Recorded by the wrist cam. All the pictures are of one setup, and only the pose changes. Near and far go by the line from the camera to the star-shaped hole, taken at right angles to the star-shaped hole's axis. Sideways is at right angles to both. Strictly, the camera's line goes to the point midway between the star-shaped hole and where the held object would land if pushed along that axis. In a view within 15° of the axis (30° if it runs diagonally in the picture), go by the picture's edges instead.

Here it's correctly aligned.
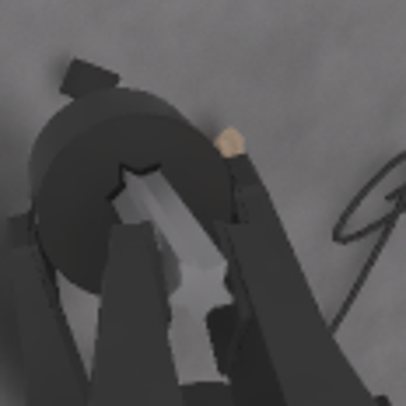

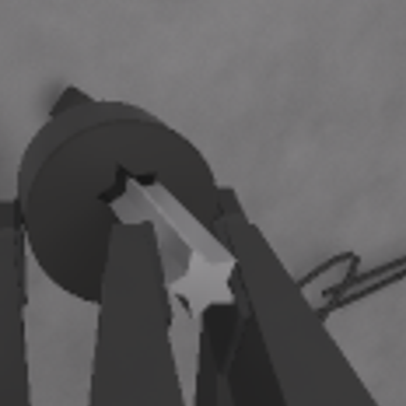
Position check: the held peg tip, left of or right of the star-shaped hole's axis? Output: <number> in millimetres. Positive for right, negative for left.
0

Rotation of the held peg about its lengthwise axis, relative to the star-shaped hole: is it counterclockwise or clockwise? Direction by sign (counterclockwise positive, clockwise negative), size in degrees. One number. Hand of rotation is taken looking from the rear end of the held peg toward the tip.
0

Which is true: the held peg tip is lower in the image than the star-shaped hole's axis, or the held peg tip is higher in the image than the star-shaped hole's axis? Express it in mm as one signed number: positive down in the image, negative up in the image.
0
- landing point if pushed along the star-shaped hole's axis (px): (131, 194)

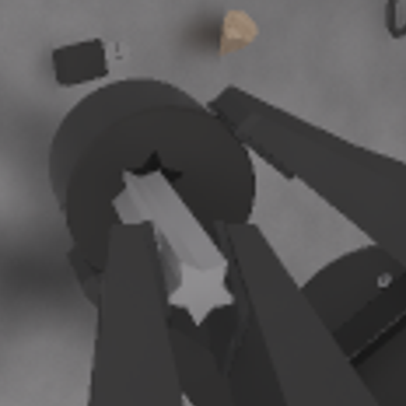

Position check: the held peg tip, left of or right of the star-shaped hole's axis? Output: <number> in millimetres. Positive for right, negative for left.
-5

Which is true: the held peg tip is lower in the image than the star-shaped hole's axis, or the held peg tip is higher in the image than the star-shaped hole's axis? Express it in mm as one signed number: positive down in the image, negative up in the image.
-1
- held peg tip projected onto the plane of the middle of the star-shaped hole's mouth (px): (129, 178)

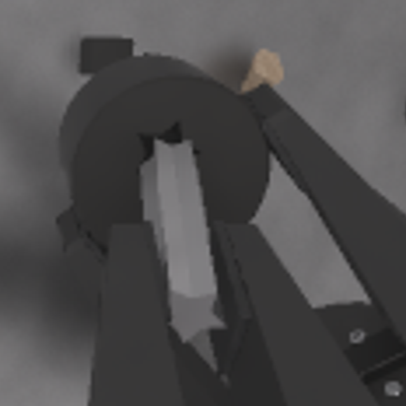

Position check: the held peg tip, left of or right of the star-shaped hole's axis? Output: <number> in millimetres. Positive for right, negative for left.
-1

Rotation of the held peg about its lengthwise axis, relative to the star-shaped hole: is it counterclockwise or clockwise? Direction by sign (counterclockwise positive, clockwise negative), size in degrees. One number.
-19

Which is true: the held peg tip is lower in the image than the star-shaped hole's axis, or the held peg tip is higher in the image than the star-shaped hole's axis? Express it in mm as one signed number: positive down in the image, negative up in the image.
0
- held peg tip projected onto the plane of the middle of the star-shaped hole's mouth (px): (163, 152)

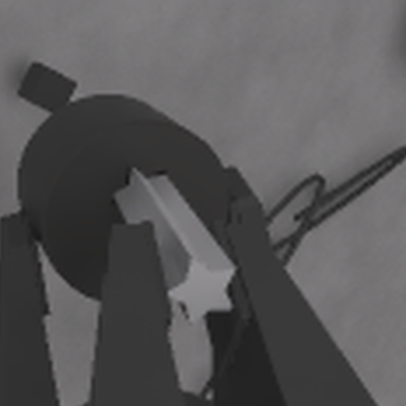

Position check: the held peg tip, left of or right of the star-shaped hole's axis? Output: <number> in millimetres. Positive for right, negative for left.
-2

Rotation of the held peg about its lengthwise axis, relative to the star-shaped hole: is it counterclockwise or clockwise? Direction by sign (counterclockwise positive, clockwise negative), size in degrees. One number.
-8

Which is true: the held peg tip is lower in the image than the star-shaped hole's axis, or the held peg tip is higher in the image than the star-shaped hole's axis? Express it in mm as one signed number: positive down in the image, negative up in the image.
-2
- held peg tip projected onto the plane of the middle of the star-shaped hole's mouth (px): (135, 186)

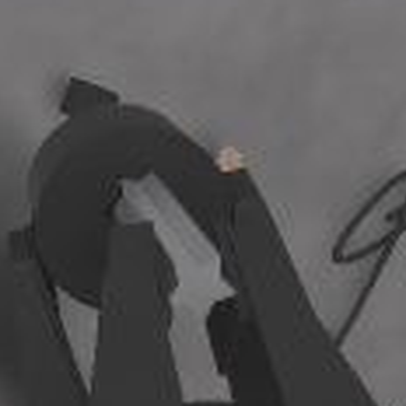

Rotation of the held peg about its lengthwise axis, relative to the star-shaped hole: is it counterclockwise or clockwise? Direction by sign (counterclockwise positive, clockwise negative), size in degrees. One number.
10

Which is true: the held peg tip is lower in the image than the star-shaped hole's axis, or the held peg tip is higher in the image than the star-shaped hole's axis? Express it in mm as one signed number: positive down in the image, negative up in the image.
-2
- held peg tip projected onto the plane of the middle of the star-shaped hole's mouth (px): (137, 195)

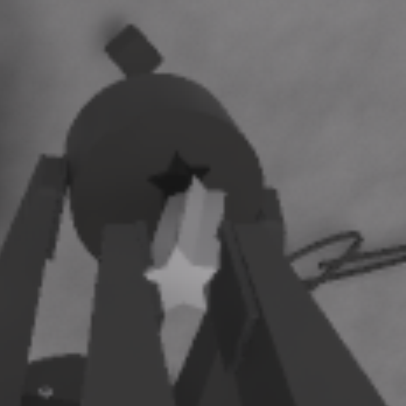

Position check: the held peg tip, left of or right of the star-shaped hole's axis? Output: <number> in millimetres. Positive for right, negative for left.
2

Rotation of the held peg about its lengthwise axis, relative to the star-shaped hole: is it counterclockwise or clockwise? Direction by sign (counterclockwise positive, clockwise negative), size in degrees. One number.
0
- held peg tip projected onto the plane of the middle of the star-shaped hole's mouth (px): (187, 182)

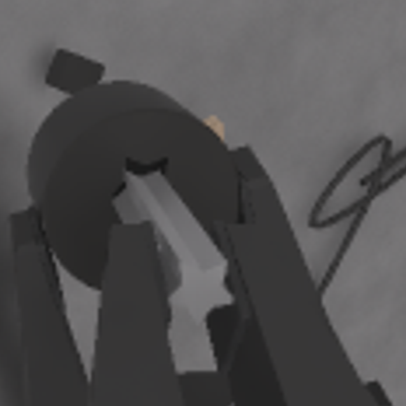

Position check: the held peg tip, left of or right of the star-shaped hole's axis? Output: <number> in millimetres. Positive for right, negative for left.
-1

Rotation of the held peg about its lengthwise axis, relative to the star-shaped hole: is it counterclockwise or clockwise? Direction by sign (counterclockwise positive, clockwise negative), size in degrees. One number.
0

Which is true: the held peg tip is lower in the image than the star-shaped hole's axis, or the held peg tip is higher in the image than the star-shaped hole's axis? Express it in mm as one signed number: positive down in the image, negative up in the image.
2
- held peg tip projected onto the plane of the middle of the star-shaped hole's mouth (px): (139, 191)
